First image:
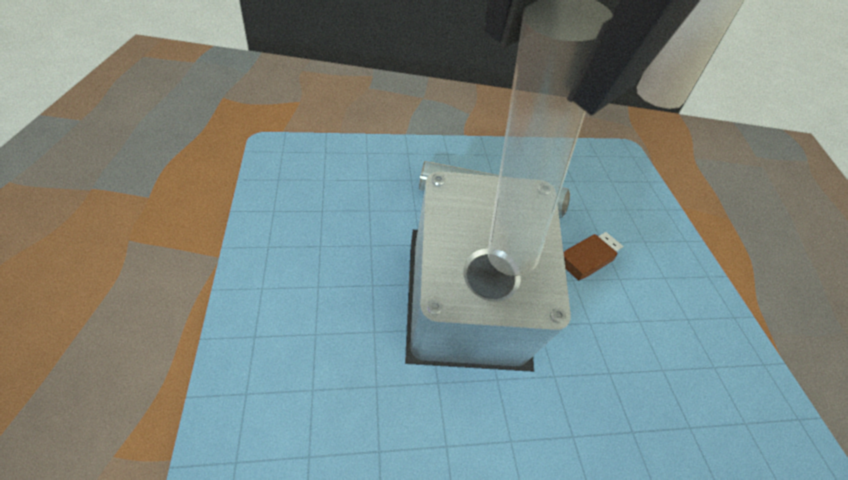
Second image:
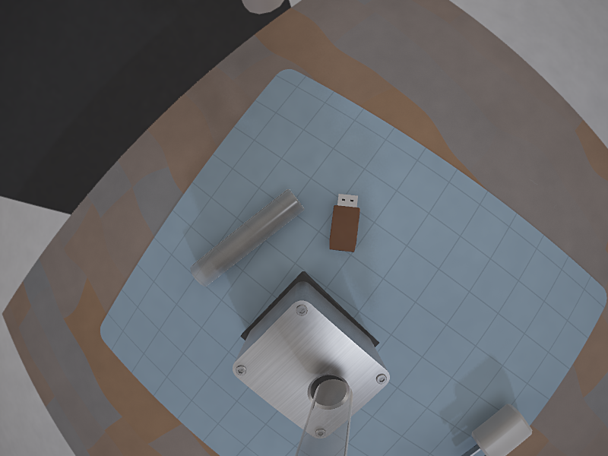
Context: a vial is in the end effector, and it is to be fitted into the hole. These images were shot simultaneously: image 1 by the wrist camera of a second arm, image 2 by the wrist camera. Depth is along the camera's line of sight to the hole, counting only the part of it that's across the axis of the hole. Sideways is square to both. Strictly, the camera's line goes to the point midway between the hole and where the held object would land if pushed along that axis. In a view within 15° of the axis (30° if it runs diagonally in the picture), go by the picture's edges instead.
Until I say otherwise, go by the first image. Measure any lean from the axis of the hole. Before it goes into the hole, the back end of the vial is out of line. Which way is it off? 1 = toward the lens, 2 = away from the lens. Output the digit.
2
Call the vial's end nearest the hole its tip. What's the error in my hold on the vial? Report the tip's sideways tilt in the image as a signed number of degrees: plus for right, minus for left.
9°
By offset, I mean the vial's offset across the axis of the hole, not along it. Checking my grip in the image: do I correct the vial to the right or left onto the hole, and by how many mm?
Left, 3.6 mm
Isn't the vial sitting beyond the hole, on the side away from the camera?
Yes
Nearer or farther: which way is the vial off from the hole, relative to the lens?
Farther
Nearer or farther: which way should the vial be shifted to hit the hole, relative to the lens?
Nearer
